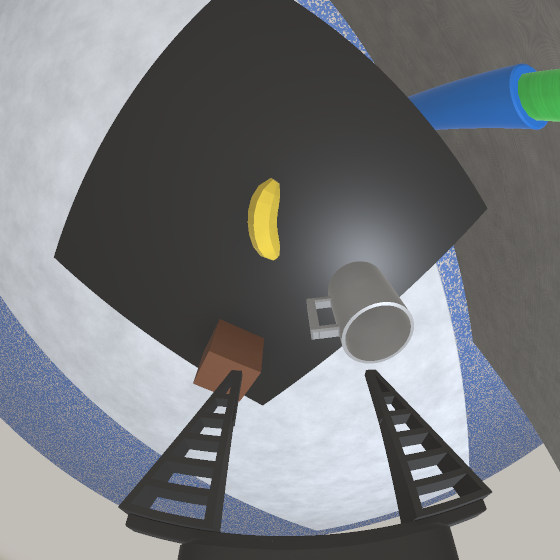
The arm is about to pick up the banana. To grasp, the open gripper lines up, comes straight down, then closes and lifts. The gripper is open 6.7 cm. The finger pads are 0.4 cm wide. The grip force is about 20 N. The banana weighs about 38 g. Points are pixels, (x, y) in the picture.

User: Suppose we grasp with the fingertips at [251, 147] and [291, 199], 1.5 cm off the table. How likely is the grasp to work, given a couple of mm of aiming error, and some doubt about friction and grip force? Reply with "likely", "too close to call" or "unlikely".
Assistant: unlikely
